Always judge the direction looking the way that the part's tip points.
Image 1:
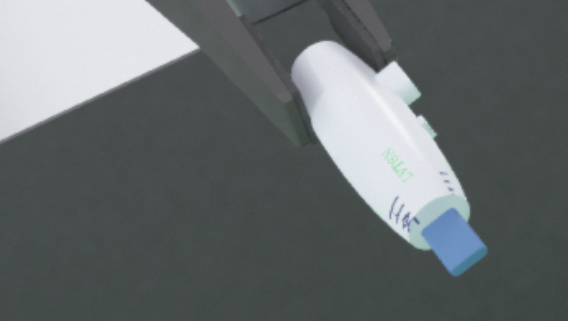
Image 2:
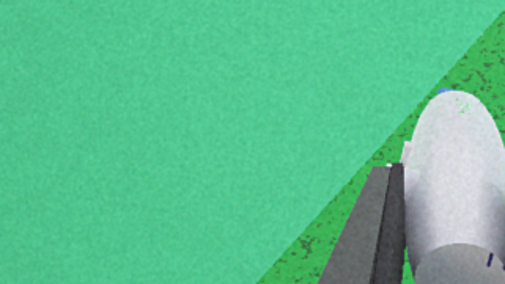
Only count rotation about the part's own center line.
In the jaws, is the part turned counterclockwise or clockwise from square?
clockwise
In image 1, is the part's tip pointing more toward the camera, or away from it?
toward
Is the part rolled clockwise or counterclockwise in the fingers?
clockwise
